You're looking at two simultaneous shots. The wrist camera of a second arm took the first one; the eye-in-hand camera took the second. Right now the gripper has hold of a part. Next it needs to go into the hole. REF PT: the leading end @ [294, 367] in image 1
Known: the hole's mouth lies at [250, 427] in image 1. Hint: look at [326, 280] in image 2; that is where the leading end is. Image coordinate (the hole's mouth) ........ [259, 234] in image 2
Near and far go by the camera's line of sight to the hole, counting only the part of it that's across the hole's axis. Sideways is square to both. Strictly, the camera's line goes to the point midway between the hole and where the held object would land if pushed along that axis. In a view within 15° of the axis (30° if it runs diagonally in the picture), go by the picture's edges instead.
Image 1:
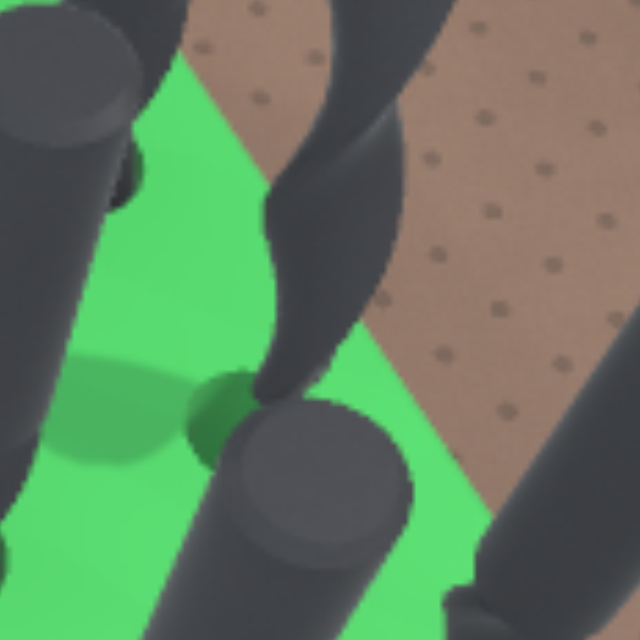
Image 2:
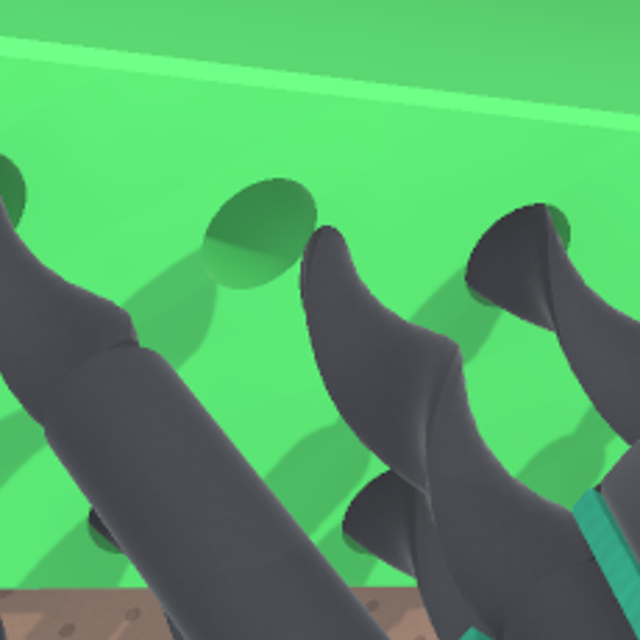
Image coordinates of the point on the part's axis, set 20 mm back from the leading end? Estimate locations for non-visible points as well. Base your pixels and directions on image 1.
[337, 184]
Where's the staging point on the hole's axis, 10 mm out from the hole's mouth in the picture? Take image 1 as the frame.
[276, 368]
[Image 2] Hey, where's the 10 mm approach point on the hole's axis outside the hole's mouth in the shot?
[317, 297]
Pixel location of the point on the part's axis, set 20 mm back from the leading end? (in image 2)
[414, 401]
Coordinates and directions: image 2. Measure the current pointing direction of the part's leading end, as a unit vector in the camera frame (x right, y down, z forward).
[-0.19, -0.50, 0.84]
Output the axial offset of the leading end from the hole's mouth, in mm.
10 mm
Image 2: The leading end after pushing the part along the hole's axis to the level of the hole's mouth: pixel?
[270, 219]
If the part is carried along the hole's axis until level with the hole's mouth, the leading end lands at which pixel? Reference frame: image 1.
[268, 425]
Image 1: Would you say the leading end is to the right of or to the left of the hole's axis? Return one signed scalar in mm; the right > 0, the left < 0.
+1
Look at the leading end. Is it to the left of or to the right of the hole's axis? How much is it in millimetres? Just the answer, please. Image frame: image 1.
right, 1 mm
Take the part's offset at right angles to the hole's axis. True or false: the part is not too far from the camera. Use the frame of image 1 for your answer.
False
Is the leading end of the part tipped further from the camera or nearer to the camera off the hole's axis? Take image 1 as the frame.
nearer
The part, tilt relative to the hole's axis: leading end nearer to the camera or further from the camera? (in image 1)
nearer
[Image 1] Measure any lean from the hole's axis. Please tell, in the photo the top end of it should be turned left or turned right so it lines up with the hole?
right
